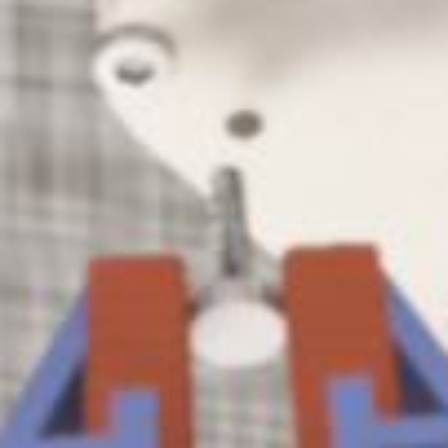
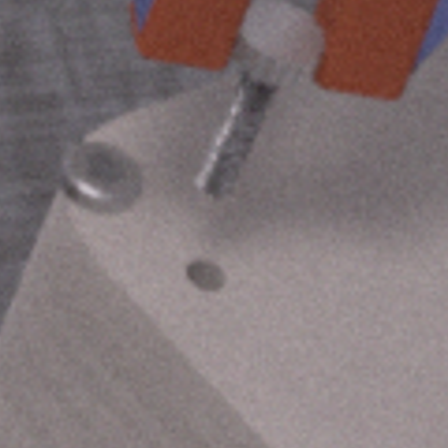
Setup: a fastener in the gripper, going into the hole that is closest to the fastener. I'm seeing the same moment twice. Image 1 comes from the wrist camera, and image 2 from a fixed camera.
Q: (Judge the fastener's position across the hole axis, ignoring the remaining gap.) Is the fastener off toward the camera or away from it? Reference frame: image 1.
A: toward

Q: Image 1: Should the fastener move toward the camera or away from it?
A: away

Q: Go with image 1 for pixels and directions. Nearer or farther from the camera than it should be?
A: nearer

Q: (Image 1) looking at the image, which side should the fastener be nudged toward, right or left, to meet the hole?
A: right

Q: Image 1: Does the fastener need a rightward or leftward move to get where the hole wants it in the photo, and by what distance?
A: Rightward, 1.7 mm

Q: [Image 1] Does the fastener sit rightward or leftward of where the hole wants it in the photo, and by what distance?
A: Leftward, 1.7 mm
